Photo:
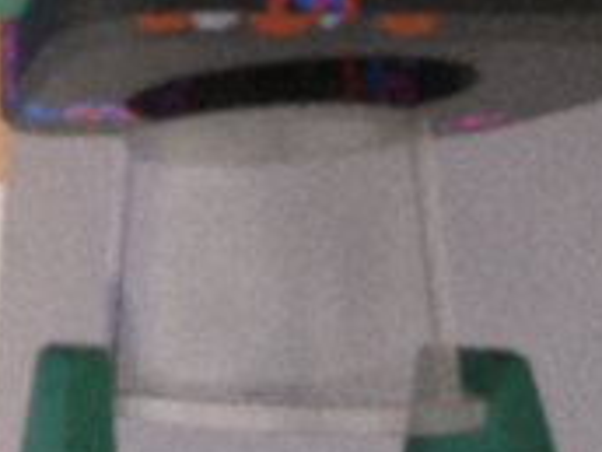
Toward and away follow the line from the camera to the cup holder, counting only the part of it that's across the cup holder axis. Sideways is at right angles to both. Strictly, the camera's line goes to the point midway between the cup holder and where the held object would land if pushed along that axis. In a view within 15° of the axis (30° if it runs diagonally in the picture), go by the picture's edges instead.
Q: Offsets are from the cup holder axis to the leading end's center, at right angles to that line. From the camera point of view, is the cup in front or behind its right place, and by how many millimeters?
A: Behind, 4.1 mm
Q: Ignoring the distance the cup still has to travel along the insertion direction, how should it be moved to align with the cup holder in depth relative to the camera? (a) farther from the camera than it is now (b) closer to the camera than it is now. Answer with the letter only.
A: b
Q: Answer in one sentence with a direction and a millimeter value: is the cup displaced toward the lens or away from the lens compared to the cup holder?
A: It is displaced 4.1 mm away from the lens.
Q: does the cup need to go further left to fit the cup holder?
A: no
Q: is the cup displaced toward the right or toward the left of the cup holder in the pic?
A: toward the left
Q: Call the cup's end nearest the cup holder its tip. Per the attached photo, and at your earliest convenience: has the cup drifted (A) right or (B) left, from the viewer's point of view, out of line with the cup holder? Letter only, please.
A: B
